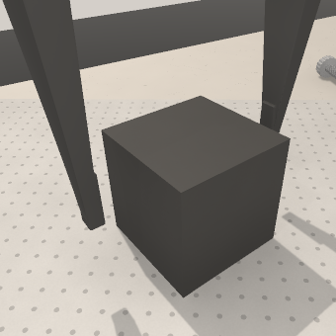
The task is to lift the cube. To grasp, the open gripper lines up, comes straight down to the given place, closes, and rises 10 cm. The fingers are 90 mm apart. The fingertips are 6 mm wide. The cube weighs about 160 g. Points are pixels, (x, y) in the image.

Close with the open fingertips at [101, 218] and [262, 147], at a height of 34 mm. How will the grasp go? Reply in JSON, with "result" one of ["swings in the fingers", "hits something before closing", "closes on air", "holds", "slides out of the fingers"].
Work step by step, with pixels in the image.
Way in: clear.
The fingers overlap it by 23 mm from their tips.
Width at the pads: 56 mm
Once gripped, the pads press on it head-on.
Weight: about 160 g
Center of mass: [192, 187], 1 mm horizontally from the middle of where it's gripped
The pads can hold that.
Answer: {"result": "holds"}
